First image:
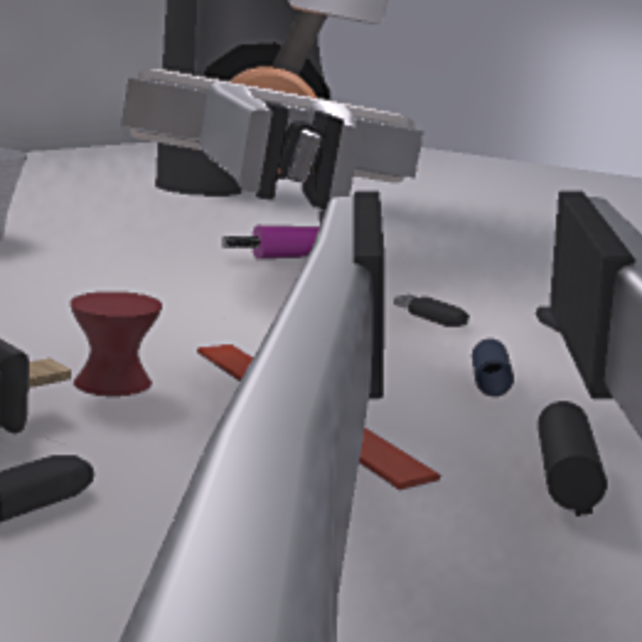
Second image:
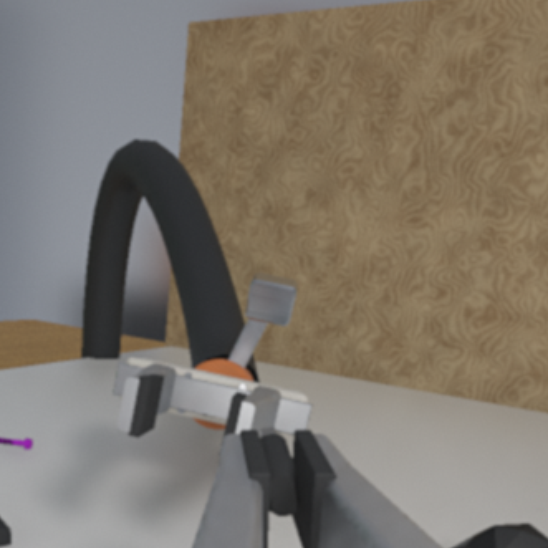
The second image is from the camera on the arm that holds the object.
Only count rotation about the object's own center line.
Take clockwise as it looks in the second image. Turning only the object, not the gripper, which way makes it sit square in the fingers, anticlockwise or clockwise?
Clockwise
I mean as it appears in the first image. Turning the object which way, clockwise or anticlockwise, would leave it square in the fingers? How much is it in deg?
10.0° anticlockwise
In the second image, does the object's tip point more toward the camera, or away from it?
Away
